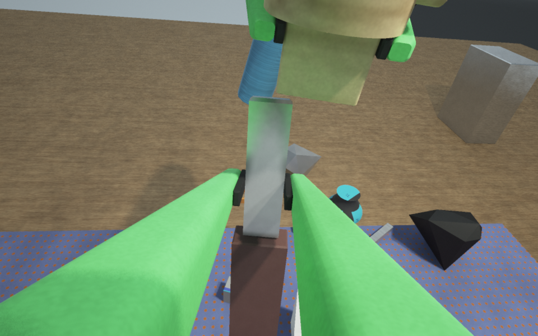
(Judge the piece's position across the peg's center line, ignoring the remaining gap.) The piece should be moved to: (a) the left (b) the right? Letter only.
a
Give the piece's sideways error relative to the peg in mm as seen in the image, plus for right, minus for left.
+12 mm
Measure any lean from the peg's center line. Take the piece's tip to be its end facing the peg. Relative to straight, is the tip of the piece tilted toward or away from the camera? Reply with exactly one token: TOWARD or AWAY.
AWAY
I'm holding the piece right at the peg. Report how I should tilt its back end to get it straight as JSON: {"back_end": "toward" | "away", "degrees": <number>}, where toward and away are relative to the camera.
{"back_end": "away", "degrees": 17.7}
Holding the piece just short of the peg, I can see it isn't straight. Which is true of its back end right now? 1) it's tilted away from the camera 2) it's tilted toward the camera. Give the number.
2
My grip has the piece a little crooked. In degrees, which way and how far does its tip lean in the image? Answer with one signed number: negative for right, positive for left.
4.6°
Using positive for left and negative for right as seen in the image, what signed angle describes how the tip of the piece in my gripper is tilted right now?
4.6°
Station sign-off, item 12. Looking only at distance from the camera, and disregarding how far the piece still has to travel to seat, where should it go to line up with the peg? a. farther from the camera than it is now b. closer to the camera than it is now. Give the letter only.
a
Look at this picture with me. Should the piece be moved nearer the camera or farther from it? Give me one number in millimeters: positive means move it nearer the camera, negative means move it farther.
-8 mm
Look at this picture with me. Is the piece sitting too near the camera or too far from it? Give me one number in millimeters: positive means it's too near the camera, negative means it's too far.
+8 mm
